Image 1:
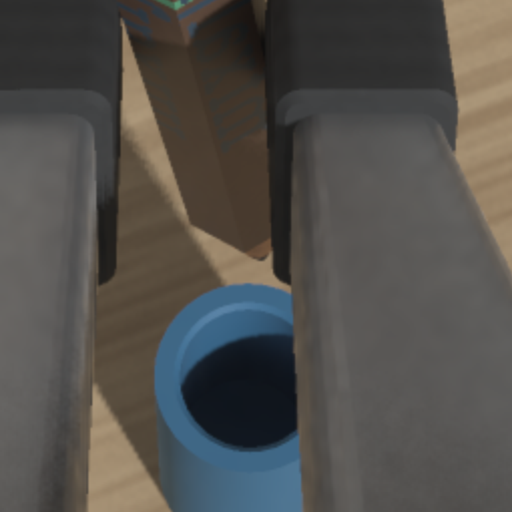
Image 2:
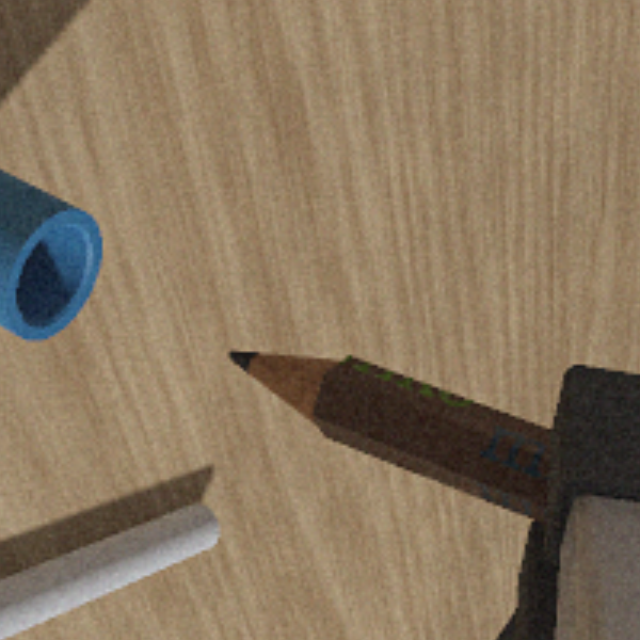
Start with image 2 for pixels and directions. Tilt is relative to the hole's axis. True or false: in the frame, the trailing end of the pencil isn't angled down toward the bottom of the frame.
True
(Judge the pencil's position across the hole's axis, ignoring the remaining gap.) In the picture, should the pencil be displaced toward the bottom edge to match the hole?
Yes
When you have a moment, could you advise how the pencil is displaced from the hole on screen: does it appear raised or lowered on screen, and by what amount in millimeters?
Raised, 1 mm
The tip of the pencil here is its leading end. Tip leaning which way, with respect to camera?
Away from the camera.
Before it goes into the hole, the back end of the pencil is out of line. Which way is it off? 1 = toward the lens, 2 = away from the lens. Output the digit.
1
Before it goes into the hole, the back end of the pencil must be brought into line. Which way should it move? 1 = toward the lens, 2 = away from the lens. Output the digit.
2
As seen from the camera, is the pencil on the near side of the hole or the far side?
far
